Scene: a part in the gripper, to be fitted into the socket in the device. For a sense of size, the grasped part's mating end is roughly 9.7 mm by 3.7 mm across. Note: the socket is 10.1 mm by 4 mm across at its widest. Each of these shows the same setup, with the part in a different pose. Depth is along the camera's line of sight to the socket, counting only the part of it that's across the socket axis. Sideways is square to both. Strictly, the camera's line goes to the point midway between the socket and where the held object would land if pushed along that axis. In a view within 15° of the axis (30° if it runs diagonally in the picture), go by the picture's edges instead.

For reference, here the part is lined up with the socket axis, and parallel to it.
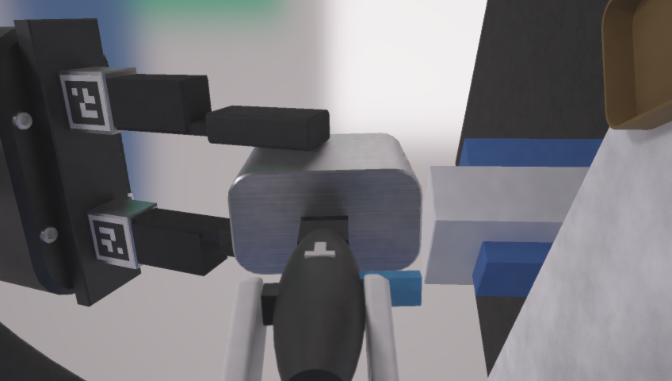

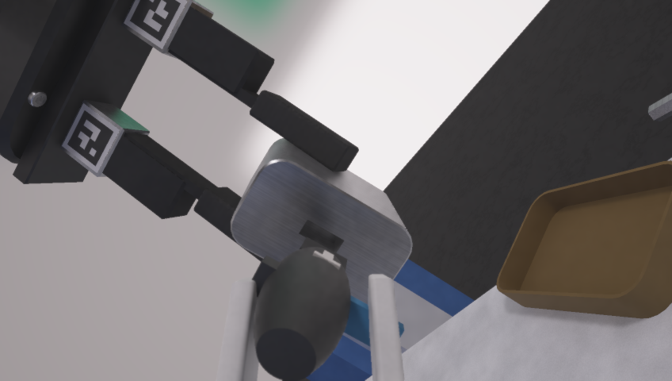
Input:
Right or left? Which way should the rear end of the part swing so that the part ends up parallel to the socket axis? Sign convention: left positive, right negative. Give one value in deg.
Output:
-6.1
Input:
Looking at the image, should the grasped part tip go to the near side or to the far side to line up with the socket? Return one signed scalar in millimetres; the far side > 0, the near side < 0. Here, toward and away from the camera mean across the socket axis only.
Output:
0.1
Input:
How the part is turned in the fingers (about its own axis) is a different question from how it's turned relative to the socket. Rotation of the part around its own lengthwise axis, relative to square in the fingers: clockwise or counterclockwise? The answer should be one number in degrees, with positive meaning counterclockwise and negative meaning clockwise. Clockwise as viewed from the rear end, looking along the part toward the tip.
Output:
-30.0
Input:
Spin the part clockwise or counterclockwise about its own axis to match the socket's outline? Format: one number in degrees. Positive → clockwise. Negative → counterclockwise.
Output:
3.4
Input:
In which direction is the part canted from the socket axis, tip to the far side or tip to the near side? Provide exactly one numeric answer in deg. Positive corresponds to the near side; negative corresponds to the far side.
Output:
-8.3
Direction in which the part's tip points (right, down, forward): [0.06, -0.11, 0.99]
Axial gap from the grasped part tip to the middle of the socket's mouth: 11.4 mm

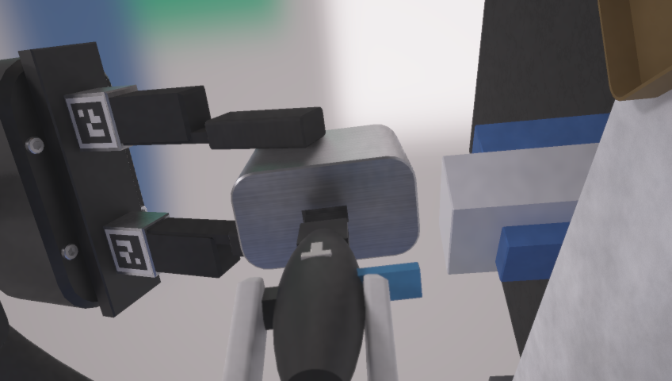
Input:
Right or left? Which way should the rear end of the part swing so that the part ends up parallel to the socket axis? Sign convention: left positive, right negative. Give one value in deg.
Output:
-0.1
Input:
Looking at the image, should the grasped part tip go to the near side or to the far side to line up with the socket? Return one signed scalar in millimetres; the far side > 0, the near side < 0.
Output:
0.0
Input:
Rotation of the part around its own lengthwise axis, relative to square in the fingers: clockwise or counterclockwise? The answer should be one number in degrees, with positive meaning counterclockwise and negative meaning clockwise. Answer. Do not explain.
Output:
5.6
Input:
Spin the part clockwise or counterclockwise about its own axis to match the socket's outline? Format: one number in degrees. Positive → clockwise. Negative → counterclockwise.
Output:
0.0
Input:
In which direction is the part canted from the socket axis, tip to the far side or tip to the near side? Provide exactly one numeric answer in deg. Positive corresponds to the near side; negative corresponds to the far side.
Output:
0.0
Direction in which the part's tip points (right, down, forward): [0.00, -0.33, 0.94]
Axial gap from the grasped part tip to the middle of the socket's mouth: 6.6 mm

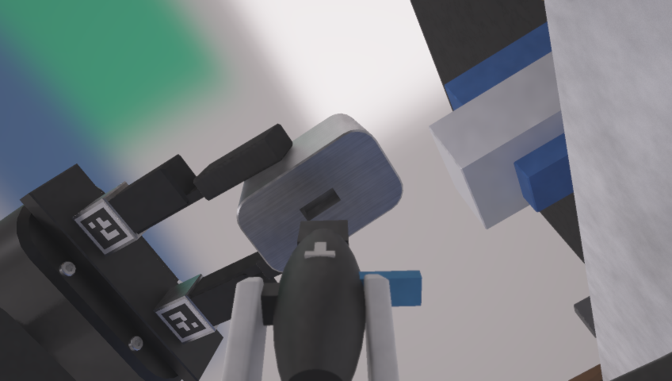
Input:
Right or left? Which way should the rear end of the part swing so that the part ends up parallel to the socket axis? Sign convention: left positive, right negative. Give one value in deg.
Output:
-7.3
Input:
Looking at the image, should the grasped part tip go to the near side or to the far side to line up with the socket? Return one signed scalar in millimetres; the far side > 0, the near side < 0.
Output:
2.0
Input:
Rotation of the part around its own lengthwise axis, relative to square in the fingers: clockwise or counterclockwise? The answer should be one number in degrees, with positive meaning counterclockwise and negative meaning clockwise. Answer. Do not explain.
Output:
0.0
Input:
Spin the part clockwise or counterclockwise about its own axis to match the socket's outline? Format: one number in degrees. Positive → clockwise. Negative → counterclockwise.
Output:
-30.9
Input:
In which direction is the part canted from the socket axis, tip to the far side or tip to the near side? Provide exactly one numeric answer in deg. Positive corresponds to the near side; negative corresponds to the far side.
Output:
1.9
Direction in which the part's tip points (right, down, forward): [0.00, -0.33, 0.94]
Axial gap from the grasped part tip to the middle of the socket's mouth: 22.5 mm

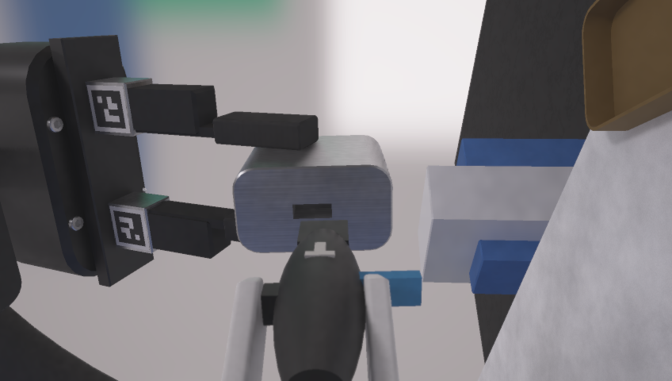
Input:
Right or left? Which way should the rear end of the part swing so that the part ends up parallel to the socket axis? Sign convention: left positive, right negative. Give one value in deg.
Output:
0.0
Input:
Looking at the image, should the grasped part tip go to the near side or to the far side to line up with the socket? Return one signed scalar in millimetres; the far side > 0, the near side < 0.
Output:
5.9
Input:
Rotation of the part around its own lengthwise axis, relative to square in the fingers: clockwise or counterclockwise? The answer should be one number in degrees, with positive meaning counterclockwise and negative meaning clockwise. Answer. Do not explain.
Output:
0.0
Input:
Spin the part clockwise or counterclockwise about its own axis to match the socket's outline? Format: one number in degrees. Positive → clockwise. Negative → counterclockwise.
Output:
0.0
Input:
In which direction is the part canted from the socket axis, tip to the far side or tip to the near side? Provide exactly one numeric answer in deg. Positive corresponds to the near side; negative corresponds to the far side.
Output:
0.0
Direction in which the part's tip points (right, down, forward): [0.00, -0.33, 0.94]
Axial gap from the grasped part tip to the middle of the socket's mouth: 23.8 mm

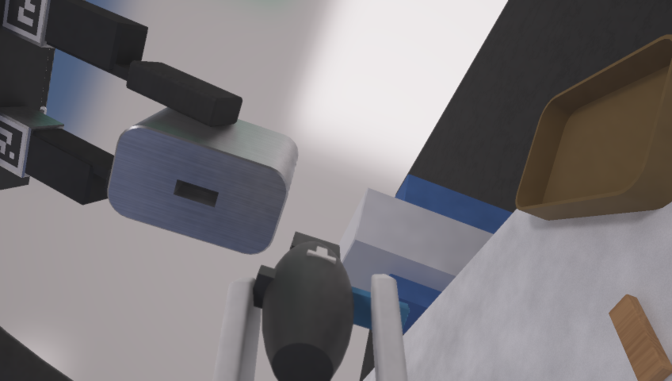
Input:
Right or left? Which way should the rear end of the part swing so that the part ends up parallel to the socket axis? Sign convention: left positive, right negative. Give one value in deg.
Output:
-2.7
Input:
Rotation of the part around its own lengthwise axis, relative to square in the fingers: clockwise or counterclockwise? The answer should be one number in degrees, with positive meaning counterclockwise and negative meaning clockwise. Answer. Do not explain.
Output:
-20.1
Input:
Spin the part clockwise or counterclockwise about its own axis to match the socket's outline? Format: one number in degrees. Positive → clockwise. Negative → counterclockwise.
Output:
0.5
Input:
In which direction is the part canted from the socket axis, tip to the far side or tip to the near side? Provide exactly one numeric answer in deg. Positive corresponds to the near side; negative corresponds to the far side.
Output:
-8.0
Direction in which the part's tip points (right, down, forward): [-0.01, -0.19, 0.98]
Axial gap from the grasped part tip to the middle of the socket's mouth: 15.6 mm

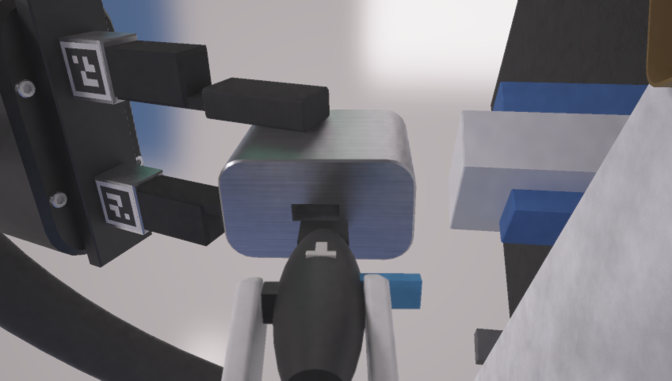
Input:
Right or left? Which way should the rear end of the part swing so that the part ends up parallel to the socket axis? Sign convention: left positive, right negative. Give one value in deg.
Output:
2.5
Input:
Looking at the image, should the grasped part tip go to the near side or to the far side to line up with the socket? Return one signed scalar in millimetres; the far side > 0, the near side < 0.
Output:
-2.4
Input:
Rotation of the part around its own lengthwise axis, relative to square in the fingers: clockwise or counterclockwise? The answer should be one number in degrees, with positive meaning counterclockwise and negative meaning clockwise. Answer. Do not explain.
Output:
-2.1
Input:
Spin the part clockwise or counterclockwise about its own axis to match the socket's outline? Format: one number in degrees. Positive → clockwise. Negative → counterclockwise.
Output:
-1.7
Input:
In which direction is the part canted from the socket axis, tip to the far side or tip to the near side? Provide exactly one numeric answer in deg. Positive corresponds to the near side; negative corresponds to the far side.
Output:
-7.5
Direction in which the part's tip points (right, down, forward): [0.00, -0.33, 0.94]
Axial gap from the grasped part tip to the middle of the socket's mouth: 1.5 mm

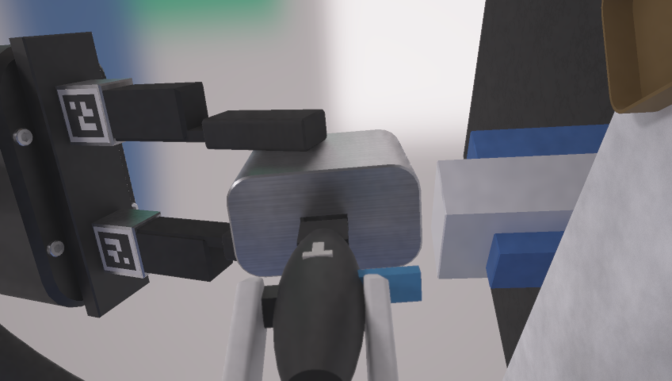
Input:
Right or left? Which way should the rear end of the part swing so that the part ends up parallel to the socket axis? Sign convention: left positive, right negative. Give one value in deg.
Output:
0.0
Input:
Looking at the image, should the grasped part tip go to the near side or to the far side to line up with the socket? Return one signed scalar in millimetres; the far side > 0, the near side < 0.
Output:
-0.1
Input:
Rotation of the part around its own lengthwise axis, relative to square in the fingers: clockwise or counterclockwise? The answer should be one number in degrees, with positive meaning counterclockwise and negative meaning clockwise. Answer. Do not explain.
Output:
3.2
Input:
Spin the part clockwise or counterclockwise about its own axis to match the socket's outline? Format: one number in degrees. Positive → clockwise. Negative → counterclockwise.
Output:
0.0
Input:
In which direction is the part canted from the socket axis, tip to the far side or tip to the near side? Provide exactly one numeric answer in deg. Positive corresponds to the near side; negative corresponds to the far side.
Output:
0.1
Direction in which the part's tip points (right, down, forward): [0.00, -0.33, 0.94]
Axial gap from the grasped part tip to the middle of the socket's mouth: 1.8 mm
